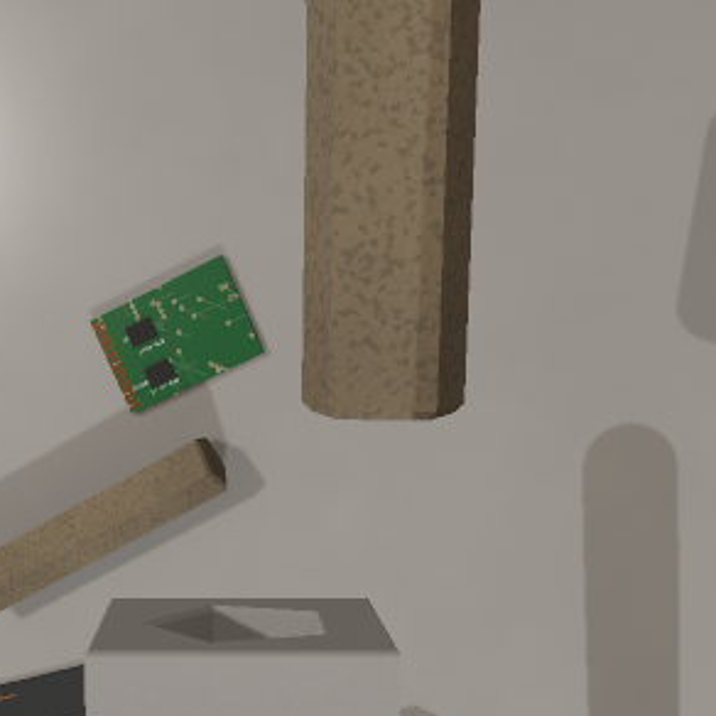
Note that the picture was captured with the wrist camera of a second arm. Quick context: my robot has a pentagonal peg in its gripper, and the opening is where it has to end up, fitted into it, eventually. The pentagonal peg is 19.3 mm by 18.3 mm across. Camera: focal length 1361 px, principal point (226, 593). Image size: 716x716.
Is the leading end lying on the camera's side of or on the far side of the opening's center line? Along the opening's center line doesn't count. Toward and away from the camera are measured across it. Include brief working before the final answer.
Leading end at (382, 414), opening at (241, 622)
Gap along the axis ≈ 26.9 mm
Pushed straight in, it lands at (377, 639)
Its miss has a component of 15.4 px towards the camera
Scale that way ≈ 1.62 px/mm
Offset = 15.4 / 1.62 = 9.5 mm
=> Camera's side
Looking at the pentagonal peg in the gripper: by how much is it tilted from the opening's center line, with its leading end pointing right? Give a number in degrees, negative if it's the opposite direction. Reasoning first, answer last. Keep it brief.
Leading end at (382, 414)
30 mm back along its center line: (389, 146)
If it were straight, that would be at (387, 147)
The difference has a component of 1.1 px right
At about 8.91 px/mm, that's 1.1 / 8.91 = 0.1 mm
Its tail end leans asin(0.1 / 30) = 0° that way
=> 0
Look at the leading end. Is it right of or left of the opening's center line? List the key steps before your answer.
Leading end at (382, 414), opening at (241, 622)
Gap along the axis ≈ 26.9 mm
Pushed straight in, it lands at (377, 639)
Its miss has a component of 136.9 px right
Scale that way ≈ 8.05 px/mm
Offset = 136.9 / 8.05 = 17.0 mm
=> Right
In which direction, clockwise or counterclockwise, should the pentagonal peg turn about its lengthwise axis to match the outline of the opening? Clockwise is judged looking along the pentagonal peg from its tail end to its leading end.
Counterclockwise
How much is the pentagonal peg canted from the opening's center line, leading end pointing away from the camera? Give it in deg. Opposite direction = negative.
+3
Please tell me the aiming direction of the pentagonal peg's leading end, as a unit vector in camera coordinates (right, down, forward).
[0.00, 0.98, 0.22]
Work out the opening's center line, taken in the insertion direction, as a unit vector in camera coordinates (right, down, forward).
[0.00, 0.98, 0.17]
